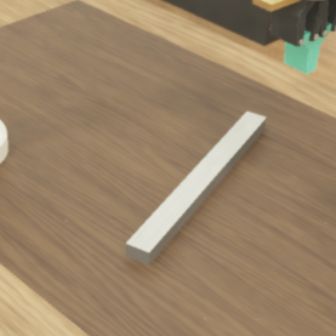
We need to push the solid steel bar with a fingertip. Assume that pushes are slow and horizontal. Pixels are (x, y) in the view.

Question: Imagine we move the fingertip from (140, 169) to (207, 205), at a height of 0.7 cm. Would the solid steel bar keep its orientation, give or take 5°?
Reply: No
